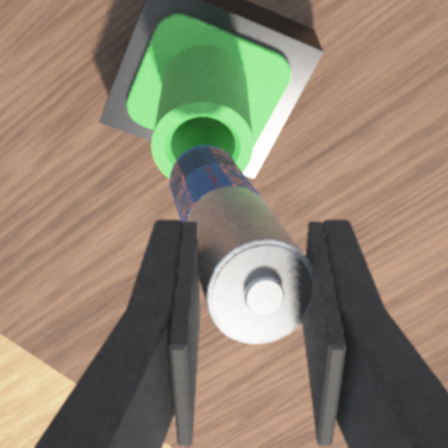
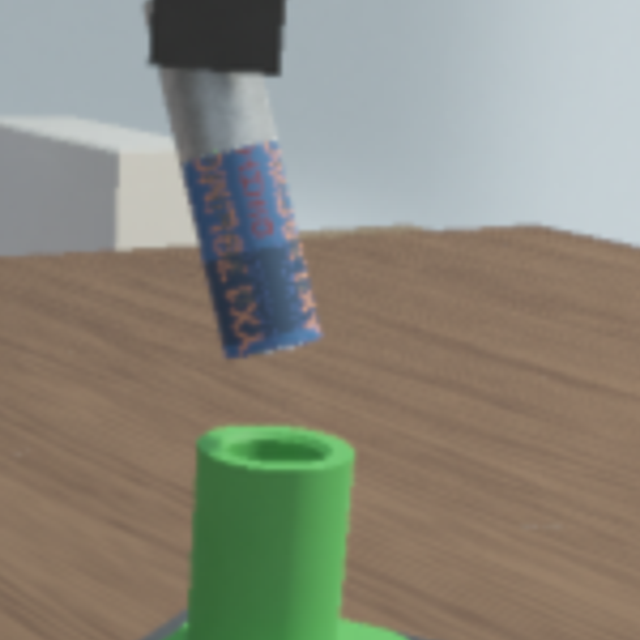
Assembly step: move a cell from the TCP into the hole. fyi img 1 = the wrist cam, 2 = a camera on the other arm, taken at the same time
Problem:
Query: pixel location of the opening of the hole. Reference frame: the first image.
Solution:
(202, 147)
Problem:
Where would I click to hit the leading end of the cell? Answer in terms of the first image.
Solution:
(204, 178)
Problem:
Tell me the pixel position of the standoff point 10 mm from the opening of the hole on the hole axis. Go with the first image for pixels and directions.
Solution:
(202, 166)
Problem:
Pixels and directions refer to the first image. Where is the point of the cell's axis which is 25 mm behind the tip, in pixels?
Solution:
(220, 210)
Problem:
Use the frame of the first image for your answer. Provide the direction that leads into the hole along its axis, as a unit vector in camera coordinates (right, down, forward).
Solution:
[-0.03, -0.51, 0.86]
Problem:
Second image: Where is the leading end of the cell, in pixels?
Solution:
(273, 349)
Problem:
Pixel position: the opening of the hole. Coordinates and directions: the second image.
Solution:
(275, 446)
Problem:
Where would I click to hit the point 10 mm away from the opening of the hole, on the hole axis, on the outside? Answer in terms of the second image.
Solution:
(279, 395)
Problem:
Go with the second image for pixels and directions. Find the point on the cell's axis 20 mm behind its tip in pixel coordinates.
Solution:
(248, 242)
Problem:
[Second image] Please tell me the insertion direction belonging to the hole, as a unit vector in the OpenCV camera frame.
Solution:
[-0.07, 0.94, 0.34]
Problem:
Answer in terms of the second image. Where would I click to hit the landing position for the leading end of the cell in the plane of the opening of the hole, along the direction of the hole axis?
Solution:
(266, 445)
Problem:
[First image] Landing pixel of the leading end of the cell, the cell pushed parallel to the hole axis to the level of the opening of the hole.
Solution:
(204, 142)
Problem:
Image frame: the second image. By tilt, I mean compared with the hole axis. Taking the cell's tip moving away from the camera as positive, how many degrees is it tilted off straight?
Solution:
-10°
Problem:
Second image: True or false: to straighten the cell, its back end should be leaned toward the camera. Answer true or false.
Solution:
true
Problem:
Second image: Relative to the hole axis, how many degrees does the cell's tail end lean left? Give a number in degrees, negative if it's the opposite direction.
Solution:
17
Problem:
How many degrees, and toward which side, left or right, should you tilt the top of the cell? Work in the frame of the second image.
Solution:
17 degrees, right
